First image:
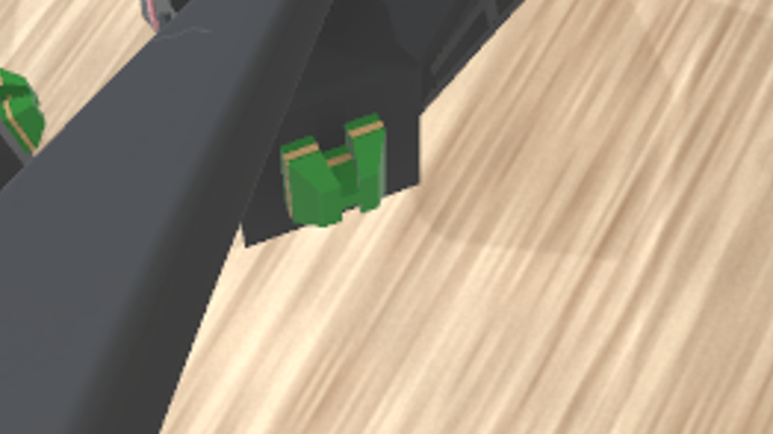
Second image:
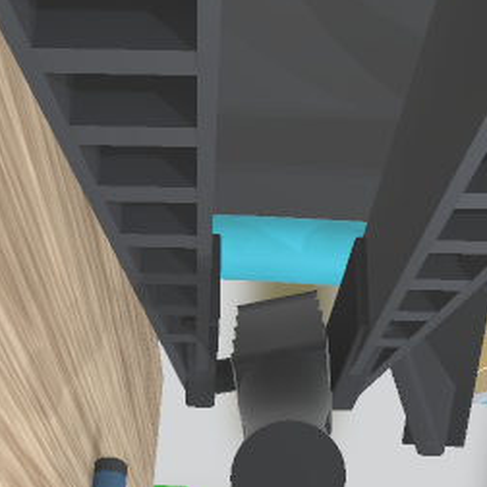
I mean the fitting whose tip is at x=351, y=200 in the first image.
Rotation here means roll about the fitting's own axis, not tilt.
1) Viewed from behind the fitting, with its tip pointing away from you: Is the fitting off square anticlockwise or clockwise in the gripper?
Anticlockwise
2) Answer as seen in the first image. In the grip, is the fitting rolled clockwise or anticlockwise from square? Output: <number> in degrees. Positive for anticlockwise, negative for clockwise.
-13
